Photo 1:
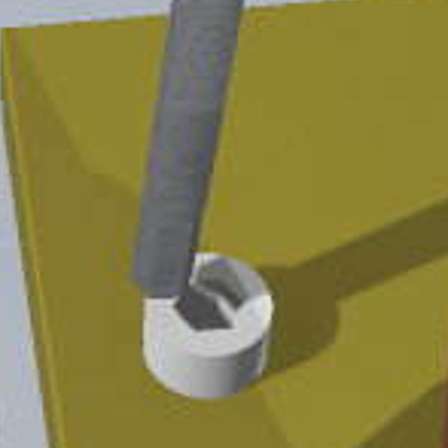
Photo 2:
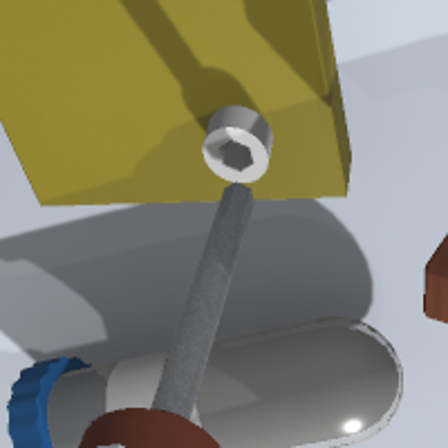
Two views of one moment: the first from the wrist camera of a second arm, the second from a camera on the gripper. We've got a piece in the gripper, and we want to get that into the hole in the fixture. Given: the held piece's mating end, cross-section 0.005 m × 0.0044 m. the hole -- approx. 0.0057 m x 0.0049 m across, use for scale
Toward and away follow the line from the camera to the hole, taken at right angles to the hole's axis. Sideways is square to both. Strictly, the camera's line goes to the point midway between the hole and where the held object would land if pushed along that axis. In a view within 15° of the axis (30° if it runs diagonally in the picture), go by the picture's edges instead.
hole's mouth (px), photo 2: (235, 156)
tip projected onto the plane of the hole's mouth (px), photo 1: (158, 311)
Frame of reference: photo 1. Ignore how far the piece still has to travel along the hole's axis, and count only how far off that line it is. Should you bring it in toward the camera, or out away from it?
Out away from it
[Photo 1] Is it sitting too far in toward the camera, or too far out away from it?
Too far in toward the camera
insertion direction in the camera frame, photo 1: [0.01, 0.67, 0.74]
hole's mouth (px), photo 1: (208, 303)
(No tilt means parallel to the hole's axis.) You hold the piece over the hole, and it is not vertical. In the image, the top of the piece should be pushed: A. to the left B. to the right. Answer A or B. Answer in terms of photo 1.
A
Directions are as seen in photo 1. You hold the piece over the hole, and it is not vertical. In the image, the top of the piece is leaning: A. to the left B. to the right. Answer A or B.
B
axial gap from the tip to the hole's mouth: 4.4 mm
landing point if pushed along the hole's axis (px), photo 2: (243, 178)
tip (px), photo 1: (160, 278)
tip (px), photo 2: (239, 194)
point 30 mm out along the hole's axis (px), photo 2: (206, 278)
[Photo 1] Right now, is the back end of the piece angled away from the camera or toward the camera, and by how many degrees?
Away from the camera, 2 degrees
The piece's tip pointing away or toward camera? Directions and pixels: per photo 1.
toward
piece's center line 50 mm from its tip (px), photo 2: (172, 406)
